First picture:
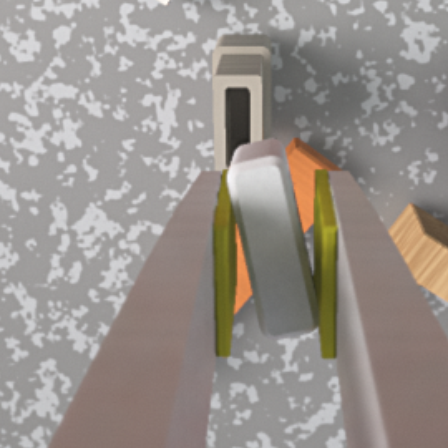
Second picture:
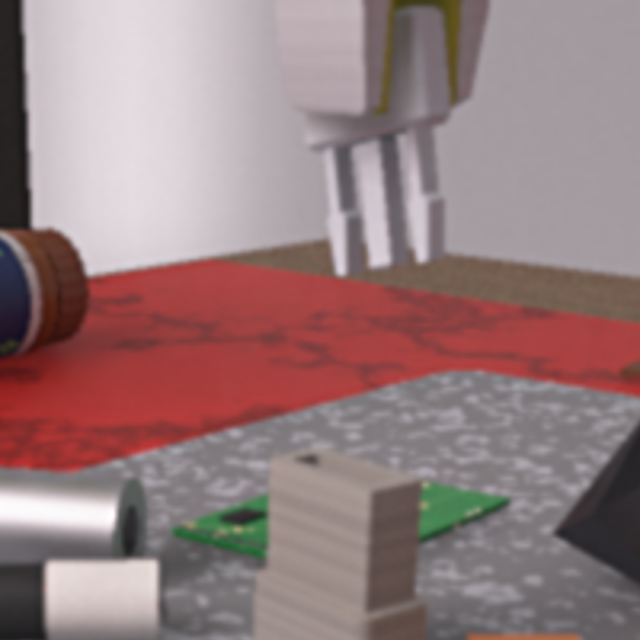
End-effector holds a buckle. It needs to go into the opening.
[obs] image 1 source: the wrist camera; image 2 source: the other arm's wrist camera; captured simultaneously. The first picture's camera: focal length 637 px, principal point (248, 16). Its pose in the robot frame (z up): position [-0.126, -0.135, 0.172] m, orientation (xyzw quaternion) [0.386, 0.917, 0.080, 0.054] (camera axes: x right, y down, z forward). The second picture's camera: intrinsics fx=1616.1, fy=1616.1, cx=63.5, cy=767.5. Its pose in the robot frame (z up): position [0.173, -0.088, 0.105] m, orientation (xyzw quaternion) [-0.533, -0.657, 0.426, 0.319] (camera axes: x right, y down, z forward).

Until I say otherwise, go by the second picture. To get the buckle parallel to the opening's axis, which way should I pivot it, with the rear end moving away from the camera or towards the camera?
Towards
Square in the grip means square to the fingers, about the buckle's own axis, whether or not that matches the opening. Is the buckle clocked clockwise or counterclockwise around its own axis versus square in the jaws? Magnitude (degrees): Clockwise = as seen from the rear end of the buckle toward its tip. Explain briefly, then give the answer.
Across its tip, its midline runs from (345, 275) to (436, 259)
Square in the fingers, that would run from (353, 273) to (428, 260)
So it's rolled about 12° counterclockwise
=> Counterclockwise, 12°
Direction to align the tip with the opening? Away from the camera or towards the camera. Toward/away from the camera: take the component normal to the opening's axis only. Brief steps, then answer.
The second picture: tip at (390, 267), opening at (344, 468)
The first picture: tip at (273, 186), opening at (237, 128)
Let g be the gap along the axis, d the offset away from the second picture's camera, and s the offset to the right in the second picture
s ≈ 5.7 mm
In the second picture it looks 30.5 mm out along the axis: 0.96 g + 0.26 d = 30.5
In the first picture it looks 9.2 mm out along the axis: 0.36 g - 0.78 d + 0.5 s = 9.2
Solving: g = 30.2 mm, d = 5.8 mm
=> Towards
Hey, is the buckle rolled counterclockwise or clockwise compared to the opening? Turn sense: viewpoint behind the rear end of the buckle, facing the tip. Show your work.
Across its tip, its midline runs from (345, 275) to (436, 259)
Matched to the opening, that would run from (353, 273) to (428, 260)
So it's rolled about 12° counterclockwise
=> Counterclockwise
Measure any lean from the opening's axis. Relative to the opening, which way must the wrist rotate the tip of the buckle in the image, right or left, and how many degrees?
Left, 8 degrees
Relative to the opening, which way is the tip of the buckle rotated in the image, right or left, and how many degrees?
Right, 8 degrees
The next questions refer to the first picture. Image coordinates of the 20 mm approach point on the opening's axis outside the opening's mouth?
(232, 165)
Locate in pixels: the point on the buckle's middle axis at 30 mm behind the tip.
(273, 238)
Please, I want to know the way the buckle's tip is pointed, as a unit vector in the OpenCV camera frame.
[0.04, 0.03, 1.00]
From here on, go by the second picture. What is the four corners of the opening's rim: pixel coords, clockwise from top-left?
(290, 458), (318, 452), (400, 478), (372, 484)
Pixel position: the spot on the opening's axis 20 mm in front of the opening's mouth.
(349, 340)
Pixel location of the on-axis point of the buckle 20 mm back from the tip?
(377, 130)
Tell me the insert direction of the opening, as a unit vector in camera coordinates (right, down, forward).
[0.03, 0.90, 0.43]
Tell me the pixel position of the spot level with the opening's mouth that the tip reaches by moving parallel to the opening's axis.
(380, 459)
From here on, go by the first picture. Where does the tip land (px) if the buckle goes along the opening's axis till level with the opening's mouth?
(273, 126)
